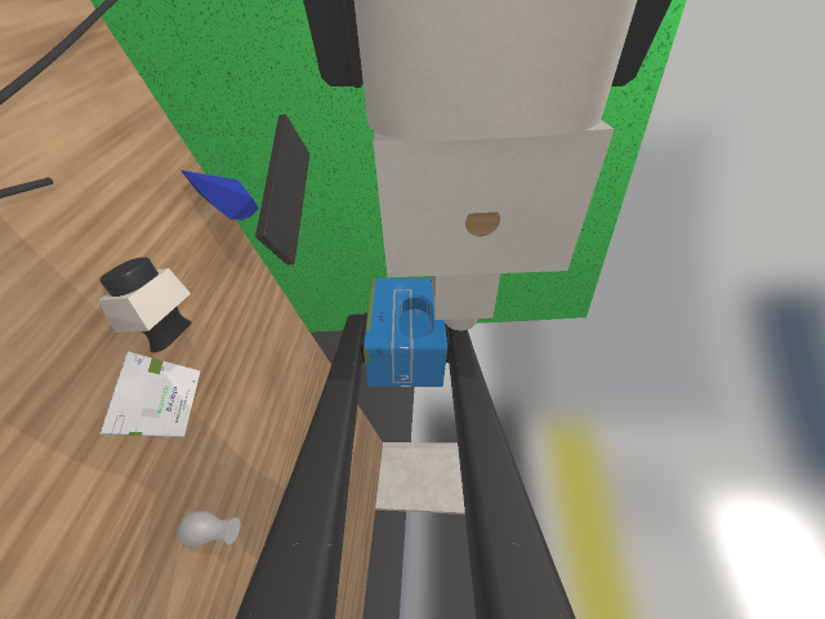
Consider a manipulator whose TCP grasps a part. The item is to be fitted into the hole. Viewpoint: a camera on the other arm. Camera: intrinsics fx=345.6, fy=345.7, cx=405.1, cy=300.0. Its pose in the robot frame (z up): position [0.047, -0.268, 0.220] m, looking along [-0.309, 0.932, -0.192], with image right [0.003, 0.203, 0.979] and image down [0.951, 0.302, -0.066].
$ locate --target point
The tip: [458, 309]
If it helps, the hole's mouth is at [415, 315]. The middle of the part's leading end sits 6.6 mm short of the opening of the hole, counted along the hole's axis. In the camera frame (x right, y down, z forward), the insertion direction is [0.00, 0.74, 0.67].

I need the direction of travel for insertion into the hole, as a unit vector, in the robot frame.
[0.50, 0.85, -0.18]
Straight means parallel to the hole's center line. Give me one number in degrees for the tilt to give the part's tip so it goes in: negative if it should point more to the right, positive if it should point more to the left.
+2.7°
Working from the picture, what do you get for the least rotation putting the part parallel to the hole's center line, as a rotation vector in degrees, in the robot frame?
[-2, 1, 0]
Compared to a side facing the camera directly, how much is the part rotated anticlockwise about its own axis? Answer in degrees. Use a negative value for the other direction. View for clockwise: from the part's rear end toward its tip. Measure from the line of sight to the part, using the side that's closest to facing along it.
9.4
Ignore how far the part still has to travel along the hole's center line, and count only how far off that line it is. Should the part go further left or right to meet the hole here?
left
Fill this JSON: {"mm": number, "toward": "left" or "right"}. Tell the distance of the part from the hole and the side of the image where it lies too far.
{"mm": 16.6, "toward": "right"}
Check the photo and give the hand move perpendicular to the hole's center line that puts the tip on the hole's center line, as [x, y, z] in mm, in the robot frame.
[-3.2, -1.5, -16.3]
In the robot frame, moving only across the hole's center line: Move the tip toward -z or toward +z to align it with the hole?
-z
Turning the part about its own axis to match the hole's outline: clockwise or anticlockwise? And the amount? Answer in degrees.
0.0°
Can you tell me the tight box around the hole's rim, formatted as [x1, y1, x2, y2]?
[398, 296, 431, 336]
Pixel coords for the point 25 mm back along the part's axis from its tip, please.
[462, 255]
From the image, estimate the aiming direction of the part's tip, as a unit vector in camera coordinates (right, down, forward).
[0.05, 0.74, 0.67]
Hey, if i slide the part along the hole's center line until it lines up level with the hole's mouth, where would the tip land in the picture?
[456, 321]
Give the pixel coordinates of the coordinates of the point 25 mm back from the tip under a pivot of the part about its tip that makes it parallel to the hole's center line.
[466, 254]
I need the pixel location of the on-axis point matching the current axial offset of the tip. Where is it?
[415, 303]
